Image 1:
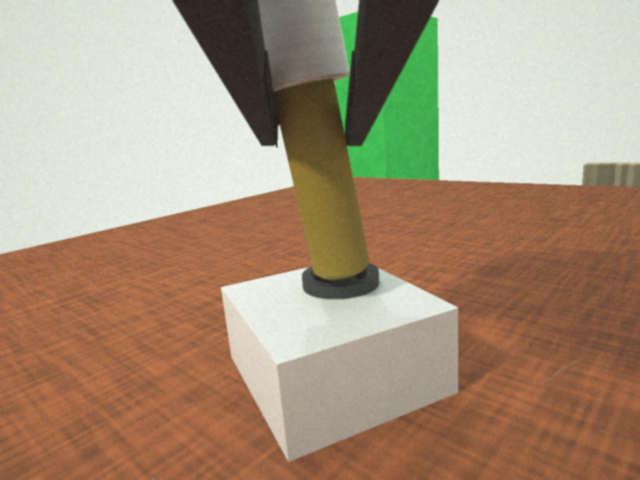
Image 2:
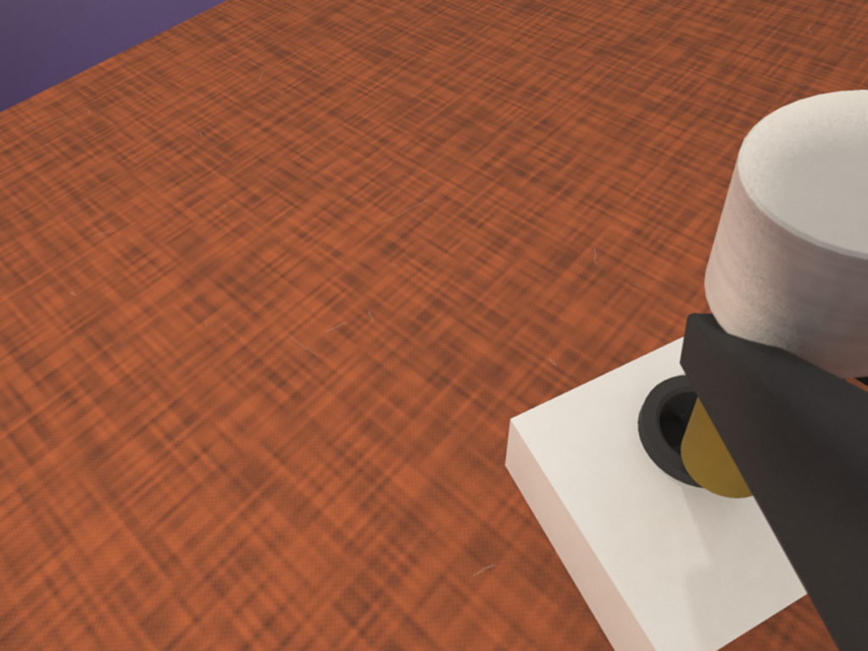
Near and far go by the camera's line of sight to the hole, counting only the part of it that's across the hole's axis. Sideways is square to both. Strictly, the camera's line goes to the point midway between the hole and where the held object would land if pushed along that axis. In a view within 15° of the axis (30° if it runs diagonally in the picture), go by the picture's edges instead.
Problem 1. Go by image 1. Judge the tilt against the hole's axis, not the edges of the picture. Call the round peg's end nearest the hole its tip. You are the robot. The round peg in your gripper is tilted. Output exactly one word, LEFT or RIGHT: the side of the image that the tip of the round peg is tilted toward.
RIGHT
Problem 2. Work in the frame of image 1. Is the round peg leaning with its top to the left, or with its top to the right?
Top to the left
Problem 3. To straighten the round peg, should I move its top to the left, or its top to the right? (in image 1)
Top to the right
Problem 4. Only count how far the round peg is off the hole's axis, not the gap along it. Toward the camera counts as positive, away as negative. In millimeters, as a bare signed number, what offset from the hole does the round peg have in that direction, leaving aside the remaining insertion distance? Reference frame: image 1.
12.9
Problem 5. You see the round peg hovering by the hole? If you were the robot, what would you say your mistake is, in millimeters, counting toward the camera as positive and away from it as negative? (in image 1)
+12.9 mm
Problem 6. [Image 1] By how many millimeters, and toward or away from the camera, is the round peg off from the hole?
12.9 mm toward the camera.
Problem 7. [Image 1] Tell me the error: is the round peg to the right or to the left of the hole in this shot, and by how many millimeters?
To the right, 1.1 millimeters
